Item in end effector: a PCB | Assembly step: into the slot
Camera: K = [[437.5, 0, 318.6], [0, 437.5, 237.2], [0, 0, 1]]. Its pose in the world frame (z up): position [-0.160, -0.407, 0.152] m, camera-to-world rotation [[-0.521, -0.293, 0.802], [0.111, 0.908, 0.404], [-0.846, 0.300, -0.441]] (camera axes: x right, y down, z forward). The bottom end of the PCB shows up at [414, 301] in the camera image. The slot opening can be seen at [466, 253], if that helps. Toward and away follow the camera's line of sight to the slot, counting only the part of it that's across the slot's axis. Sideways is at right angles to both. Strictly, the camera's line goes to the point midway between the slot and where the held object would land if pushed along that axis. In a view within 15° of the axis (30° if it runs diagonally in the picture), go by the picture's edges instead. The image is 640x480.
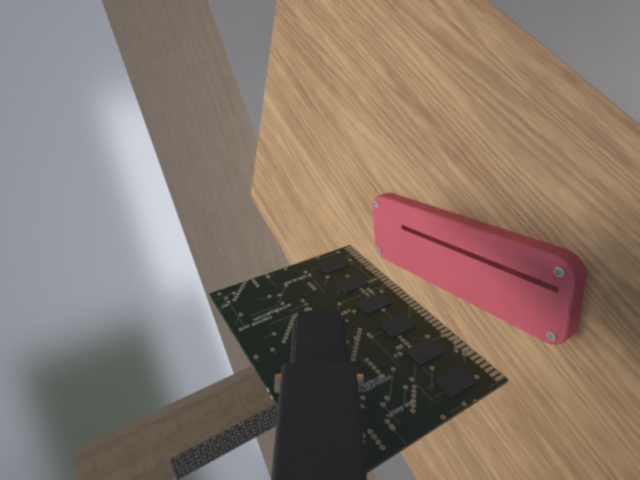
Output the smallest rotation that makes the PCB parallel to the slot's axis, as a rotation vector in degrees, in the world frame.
[-2, 0, 0]
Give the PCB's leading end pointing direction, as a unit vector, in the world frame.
[0.00, 0.03, -1.00]
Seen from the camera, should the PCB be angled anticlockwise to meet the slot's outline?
Yes
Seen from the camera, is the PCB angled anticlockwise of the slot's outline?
No
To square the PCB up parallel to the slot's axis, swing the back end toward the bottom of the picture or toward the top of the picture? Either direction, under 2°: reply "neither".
neither
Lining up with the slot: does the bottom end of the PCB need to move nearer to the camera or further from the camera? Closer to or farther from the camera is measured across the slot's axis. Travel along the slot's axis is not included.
further
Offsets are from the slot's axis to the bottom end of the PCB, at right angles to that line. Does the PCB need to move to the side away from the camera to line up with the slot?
Yes
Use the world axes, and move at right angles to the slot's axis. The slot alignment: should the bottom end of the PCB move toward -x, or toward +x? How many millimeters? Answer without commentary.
14.5 mm +x
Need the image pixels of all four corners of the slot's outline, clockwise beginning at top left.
[402, 224], [556, 286], [555, 292], [402, 229]
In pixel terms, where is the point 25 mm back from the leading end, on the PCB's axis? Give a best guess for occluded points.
[363, 324]
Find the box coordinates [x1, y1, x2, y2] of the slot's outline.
[402, 224, 556, 292]
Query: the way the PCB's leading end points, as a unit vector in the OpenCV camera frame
[0.85, -0.28, 0.45]
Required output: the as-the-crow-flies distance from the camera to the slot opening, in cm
21.3 cm
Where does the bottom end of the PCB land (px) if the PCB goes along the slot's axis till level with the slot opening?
[492, 263]
